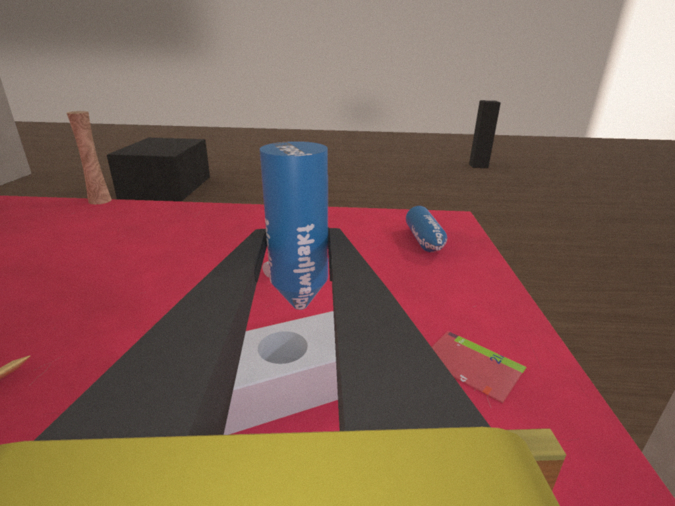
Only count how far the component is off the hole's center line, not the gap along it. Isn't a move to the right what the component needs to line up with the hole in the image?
No

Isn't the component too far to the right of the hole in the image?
Yes

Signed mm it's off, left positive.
-9.0 mm

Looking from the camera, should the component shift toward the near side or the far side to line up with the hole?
Far side
